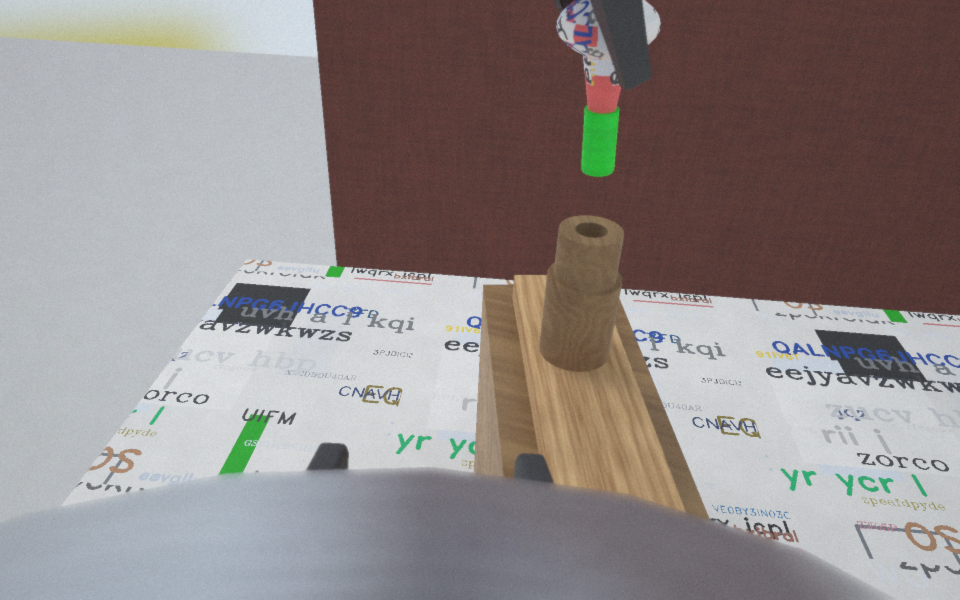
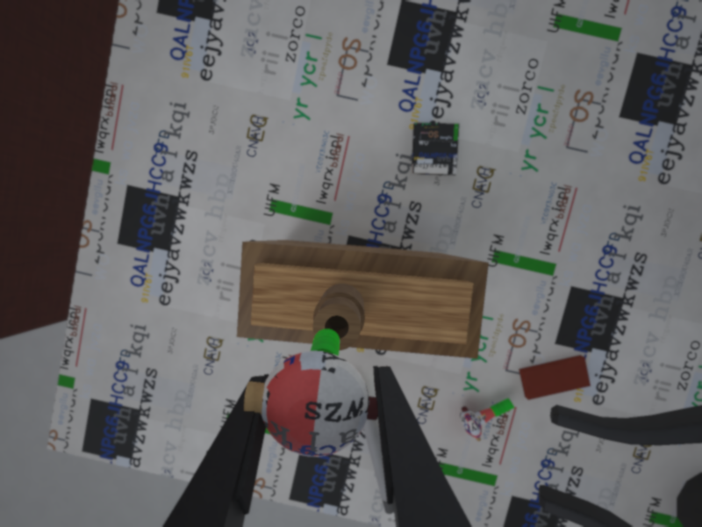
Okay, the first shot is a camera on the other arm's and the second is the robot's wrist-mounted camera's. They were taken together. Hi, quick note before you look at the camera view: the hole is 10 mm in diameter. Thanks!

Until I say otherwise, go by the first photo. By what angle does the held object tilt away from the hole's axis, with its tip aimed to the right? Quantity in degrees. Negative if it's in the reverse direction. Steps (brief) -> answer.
Tip at (597, 170)
30 mm back along its center line: (605, 65)
If it were straight, that would be at (612, 64)
The difference has a component of 7.4 px to the left
At about 3.78 px/mm, that's 7.4 / 3.78 = 2.0 mm
Its back end leans asin(2.0 / 30) = 4° that way, so its tip points to the right
Final answer: 4
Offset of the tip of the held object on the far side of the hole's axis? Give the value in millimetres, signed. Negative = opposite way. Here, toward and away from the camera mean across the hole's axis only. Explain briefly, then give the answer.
The first photo: tip at (597, 170), hole at (591, 229)
The second photo: tip at (326, 340), hole at (336, 327)
Let g be the gap along the axis, d the offset away from the first photo's camera, and s the offset to the right in the first photo
s ≈ -0.8 mm
In the first photo it looks 17.5 mm out along the axis: 0.89 g + 0.45 d = 17.5
In the second photo it looks -2.3 mm across the axis (right is positive): -0.99 d + 0.1 s = -2.3
Solving: g = 18.5 mm, d = 2.2 mm
Final answer: 2.2
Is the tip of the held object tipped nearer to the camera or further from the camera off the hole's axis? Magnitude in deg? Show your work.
If it were straight, the held object would be seen about 68° from end-on
It's seen about 66° from end-on
Its back end leans 68 - 66 = 2° nearer to the camera, so its tip points further from the camera
Final answer: Further, 2 deg
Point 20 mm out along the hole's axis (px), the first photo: (600, 168)
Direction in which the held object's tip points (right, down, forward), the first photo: [0.03, 0.81, 0.58]
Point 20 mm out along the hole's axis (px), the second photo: (333, 342)
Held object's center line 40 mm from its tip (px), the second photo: (315, 402)
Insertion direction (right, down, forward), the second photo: [0.02, -0.08, 1.00]
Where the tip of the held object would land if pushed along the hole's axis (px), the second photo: (330, 327)
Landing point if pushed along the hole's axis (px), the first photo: (589, 226)
